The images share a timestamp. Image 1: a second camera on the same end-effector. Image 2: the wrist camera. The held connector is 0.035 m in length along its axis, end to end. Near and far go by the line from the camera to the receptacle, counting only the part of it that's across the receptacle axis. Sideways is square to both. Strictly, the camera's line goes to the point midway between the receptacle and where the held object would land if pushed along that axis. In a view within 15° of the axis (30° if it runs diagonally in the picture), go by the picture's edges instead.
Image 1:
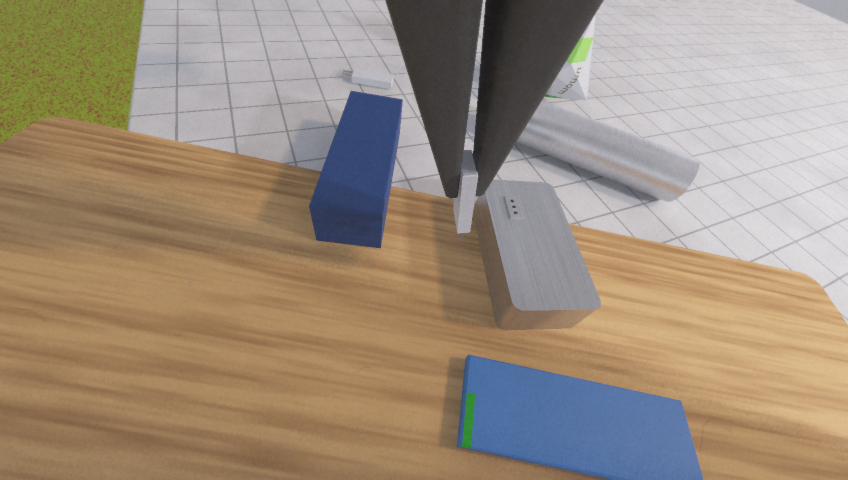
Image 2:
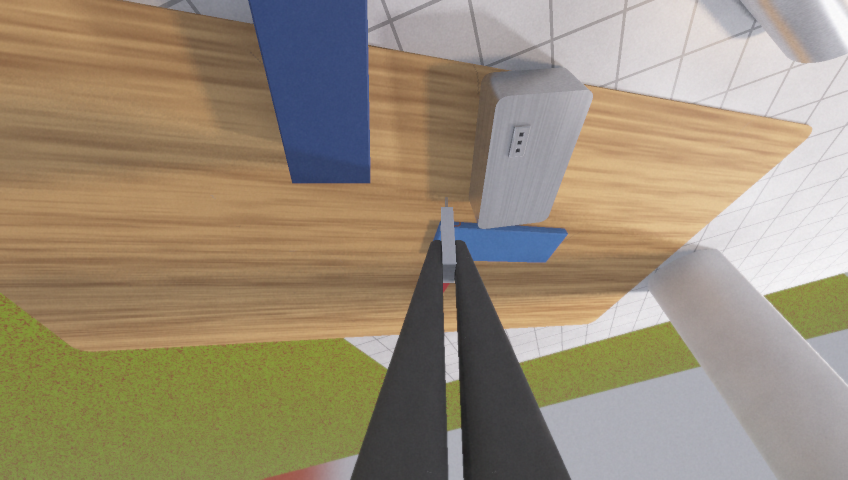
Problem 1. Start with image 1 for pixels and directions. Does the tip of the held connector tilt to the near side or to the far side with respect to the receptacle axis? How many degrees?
Far side, 4°

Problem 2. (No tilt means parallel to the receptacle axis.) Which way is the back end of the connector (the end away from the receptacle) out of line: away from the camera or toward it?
Toward it

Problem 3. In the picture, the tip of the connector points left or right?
right

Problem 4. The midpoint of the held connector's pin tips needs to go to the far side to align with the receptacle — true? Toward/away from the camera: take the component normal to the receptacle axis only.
Yes

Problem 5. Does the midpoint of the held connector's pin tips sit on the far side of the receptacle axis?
No

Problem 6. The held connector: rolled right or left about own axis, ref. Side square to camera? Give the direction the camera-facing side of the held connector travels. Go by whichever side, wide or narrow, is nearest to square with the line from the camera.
Right
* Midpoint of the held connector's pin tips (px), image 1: [460, 232]
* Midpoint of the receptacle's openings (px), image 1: [514, 206]
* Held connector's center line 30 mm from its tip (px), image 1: [466, 173]
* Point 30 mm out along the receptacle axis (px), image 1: [542, 153]
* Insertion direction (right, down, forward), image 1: [-0.16, 0.59, 0.79]
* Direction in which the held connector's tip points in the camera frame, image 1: [0.00, 0.59, 0.81]
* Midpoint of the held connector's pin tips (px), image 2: [446, 204]
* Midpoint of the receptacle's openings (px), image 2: [519, 142]
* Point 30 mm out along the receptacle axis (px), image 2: [550, 194]
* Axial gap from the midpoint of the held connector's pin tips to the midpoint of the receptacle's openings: 7.2 mm
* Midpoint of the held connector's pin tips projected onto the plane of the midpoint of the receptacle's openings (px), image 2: [442, 193]
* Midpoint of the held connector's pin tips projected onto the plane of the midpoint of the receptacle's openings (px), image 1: [456, 243]
